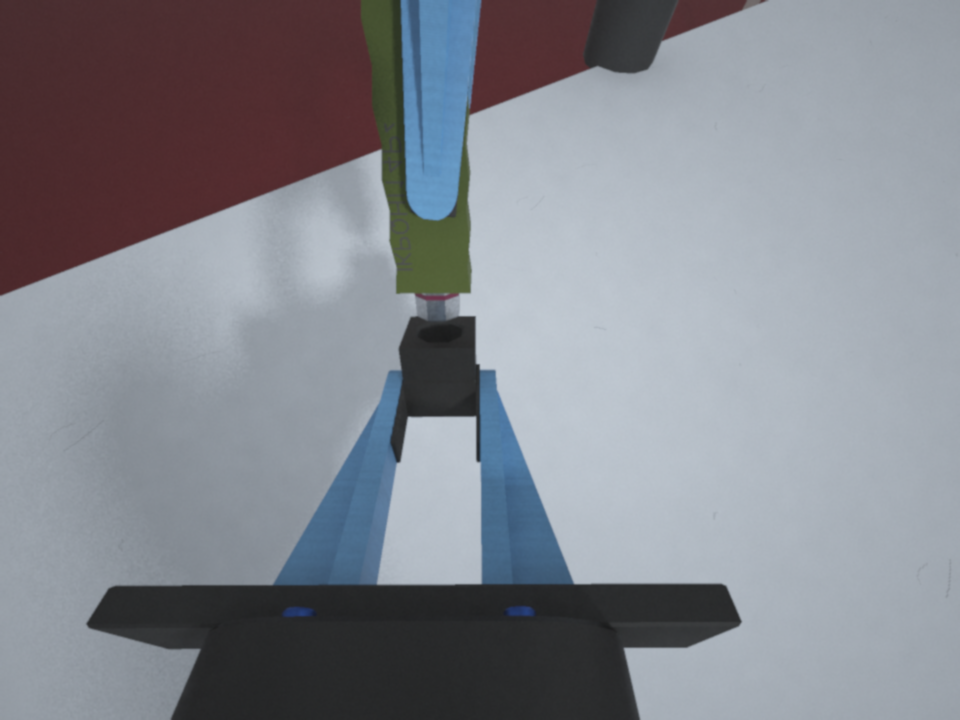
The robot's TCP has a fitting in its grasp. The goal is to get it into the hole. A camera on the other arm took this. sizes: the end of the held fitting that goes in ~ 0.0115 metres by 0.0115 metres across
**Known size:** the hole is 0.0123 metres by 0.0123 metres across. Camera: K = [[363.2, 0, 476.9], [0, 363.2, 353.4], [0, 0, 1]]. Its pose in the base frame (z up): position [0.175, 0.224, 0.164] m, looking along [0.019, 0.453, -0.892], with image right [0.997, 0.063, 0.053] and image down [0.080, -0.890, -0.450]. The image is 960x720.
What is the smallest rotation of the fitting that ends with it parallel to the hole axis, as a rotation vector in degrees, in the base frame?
[0, 0, 0]

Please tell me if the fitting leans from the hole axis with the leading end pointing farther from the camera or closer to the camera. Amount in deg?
0°

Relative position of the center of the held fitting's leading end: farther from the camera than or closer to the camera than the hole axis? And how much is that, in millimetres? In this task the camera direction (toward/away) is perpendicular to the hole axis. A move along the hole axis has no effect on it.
0.0 mm

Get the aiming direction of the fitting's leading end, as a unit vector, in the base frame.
[0.08, -0.54, -0.84]

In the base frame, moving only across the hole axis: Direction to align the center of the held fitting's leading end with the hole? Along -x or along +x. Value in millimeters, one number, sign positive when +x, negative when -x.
0.0
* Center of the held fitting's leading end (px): (439, 312)
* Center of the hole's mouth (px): (440, 330)
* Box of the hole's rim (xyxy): [417, 321, 462, 341]
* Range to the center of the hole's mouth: 10.4 cm
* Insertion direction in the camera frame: [0.01, 0.86, 0.51]
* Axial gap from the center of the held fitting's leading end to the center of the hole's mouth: 5.5 mm
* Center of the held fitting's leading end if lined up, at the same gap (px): (439, 312)
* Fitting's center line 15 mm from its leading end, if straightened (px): (435, 258)
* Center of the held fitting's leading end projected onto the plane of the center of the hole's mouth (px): (440, 330)
